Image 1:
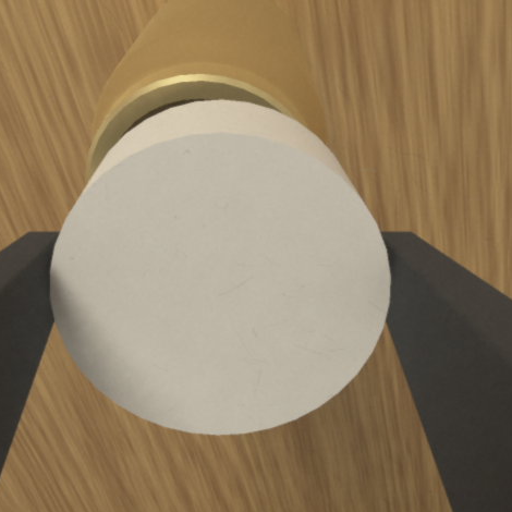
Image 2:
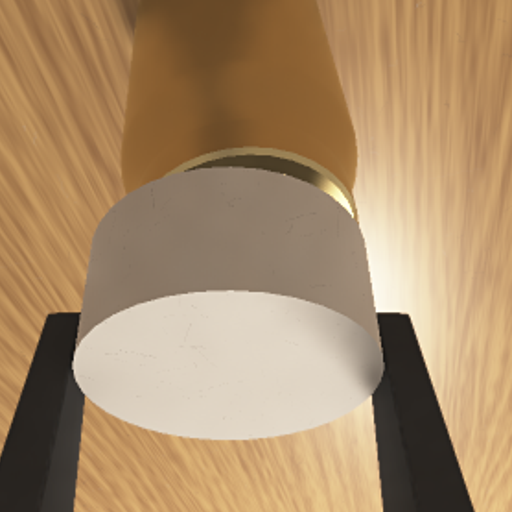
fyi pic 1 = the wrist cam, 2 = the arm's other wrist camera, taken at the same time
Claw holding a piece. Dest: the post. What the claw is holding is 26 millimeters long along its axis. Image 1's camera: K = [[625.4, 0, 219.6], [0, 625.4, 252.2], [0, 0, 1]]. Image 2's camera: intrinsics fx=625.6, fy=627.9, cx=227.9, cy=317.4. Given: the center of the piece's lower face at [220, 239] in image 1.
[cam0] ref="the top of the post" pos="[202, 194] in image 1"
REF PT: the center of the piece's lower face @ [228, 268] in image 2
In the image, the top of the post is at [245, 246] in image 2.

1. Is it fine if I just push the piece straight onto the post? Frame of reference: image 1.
Not yet. Tilt the piece's rear end 7° away from the camera, pivoting on its leading end. Shift the piece 4.8 mm left and 4.2 mm toward the camera. Then slide it straight on.
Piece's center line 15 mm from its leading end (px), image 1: [220, 271]
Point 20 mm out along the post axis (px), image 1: [195, 239]
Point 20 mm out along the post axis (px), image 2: [251, 314]
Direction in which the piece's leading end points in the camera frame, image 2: [0.00, -0.83, 0.55]
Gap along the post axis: 11.1 mm
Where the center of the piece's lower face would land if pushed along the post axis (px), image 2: [226, 231]
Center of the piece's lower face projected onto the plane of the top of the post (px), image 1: [222, 214]

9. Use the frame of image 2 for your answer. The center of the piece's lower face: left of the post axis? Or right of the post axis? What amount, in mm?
4.0 mm left

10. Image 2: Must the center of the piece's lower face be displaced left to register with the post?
No
